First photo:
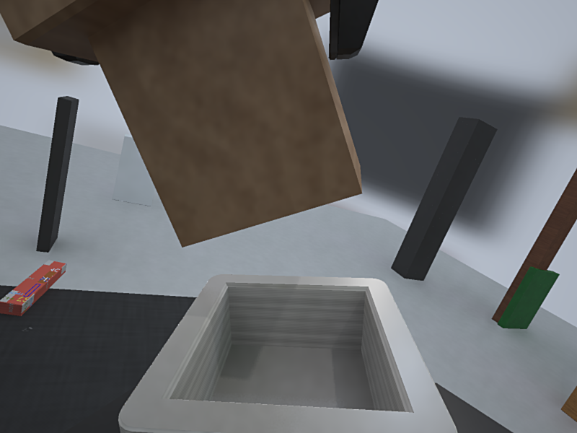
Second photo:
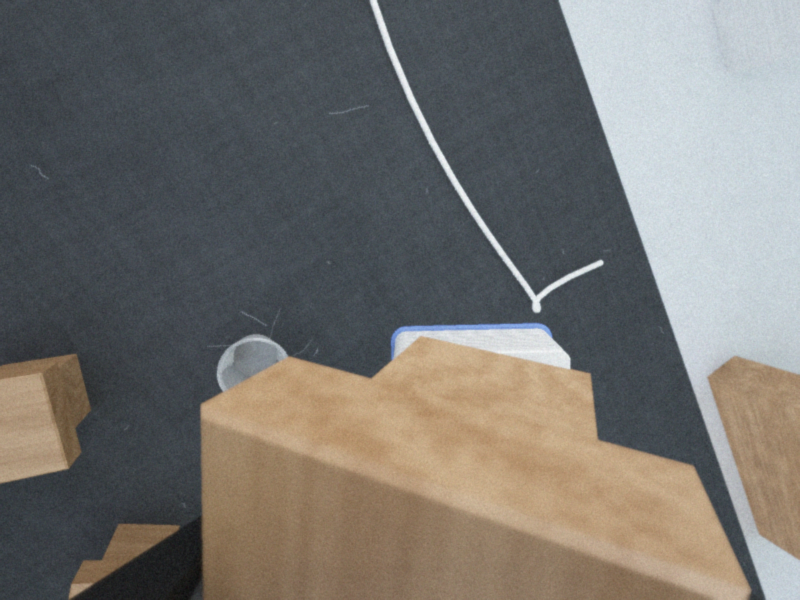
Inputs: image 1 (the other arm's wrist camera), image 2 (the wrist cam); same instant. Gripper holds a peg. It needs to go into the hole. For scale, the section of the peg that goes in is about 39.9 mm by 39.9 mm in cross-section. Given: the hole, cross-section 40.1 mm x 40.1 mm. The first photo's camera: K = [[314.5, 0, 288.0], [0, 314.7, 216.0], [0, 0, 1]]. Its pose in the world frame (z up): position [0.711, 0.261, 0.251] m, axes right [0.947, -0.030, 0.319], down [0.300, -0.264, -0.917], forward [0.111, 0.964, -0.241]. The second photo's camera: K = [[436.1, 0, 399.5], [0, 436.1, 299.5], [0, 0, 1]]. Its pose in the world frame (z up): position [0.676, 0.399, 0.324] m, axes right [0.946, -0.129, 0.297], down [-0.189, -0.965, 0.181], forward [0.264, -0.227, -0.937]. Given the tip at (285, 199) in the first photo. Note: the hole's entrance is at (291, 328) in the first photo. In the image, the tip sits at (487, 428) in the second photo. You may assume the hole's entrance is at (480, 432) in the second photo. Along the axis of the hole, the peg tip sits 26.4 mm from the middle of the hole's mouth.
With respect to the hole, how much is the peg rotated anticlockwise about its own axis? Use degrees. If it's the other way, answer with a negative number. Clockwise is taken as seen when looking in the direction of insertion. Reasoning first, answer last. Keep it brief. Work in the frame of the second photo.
Across its tip, its midline runs from (411, 406) to (571, 452)
Matched to the hole, that would run from (411, 416) to (573, 441)
So it's rolled about 8° clockwise
Answer: -8
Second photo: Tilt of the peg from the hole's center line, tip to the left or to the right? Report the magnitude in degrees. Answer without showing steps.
18 degrees right
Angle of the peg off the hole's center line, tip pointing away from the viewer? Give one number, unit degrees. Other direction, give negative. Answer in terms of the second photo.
7
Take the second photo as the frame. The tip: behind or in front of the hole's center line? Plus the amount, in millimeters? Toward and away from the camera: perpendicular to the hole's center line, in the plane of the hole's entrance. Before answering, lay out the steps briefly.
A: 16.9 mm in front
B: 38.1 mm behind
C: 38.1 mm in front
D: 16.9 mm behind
The second photo: tip at (487, 428), hole at (480, 432)
The first photo: tip at (285, 199), hole at (291, 328)
Let g be the gap along the axis, d the offset away from the second photo's camera, and s the offset to the right in the second photo
s ≈ 2.2 mm
In the second photo it looks -0.6 mm out along the axis: 0.52 g + 0.85 d - 0.01 s = -0.6
In the first photo it looks 31.4 mm out along the axis: 0.82 g - 0.56 d + 0.12 s = 31.4
Solving: g = 26.5 mm, d = -16.9 mm
Answer: A
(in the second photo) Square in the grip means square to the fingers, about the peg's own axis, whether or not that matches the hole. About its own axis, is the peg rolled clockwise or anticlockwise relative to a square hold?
Clockwise
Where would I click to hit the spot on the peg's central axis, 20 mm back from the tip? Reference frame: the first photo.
(257, 124)
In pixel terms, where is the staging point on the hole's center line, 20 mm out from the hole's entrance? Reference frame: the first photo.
(291, 246)
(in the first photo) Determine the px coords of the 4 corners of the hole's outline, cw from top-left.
(227, 284), (365, 288), (405, 407), (168, 394)
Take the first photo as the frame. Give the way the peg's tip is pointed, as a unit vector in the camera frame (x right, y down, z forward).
[0.34, 0.92, 0.20]
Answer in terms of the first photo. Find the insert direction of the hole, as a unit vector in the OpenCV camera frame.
[0.00, 0.96, 0.27]
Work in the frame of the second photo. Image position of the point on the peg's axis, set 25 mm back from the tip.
(464, 488)
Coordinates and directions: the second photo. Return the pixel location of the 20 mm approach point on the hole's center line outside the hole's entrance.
(491, 471)
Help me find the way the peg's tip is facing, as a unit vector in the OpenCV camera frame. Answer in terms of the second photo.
[0.36, -0.20, 0.91]
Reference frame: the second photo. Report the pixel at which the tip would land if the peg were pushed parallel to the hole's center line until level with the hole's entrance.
(472, 383)
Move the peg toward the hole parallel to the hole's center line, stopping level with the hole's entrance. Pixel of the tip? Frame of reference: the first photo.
(286, 291)
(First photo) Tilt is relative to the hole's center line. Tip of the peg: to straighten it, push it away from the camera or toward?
Away
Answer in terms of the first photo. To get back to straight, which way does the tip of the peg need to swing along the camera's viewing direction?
Away from the camera
